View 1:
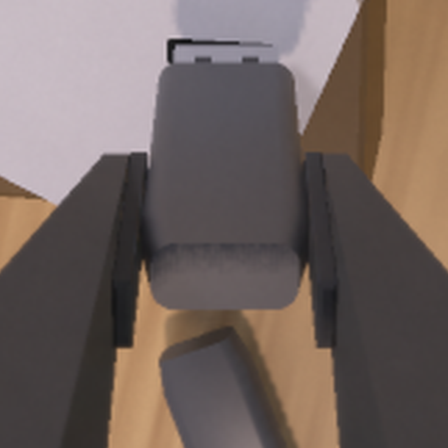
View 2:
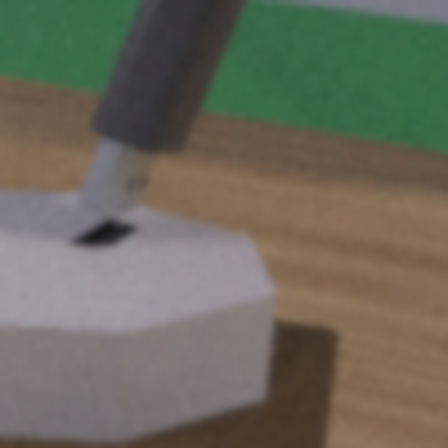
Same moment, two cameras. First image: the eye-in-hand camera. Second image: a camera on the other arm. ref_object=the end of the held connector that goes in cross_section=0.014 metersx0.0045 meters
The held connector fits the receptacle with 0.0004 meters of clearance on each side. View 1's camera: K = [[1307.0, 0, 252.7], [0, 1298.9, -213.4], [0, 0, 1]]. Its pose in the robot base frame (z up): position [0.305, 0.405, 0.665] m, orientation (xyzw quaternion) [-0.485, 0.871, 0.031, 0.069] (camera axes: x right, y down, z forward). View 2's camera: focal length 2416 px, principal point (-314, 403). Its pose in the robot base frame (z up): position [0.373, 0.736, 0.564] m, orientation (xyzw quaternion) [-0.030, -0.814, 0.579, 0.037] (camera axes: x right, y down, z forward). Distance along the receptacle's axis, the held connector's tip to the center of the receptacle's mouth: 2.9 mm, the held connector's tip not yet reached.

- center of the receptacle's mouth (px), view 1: (219, 59)
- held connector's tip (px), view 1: (226, 60)
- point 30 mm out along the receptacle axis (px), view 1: (173, 110)
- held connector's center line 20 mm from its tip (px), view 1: (226, 135)
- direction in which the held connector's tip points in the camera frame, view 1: [-0.02, -0.25, 0.97]
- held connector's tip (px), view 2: (107, 208)
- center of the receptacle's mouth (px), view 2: (106, 234)
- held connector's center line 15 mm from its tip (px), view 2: (154, 96)
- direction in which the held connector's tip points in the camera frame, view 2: [-0.33, 0.90, 0.28]
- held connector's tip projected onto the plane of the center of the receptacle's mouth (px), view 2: (105, 231)
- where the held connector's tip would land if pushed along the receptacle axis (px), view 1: (230, 56)

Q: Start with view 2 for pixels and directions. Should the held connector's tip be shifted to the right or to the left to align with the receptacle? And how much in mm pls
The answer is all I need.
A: 0.1 mm right

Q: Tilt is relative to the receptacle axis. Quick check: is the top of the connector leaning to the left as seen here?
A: No.

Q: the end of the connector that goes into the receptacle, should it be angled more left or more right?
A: right

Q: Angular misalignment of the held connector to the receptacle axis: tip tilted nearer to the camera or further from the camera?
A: nearer

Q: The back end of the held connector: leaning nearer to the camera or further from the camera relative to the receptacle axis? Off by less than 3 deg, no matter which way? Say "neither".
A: further

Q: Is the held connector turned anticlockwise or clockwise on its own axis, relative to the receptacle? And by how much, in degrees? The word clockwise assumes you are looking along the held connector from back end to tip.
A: 0.0 deg

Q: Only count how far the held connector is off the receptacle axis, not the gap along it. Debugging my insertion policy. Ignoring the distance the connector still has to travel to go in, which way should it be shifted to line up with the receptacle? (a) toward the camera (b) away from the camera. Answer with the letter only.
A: a

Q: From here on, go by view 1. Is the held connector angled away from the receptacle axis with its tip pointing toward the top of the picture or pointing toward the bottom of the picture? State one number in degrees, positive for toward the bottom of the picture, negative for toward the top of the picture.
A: -15.4

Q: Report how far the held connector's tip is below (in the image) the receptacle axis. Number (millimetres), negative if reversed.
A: -0.6

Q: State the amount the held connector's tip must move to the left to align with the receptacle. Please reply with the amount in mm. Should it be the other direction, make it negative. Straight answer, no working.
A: 1.5

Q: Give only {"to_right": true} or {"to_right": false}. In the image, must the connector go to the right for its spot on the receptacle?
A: {"to_right": false}
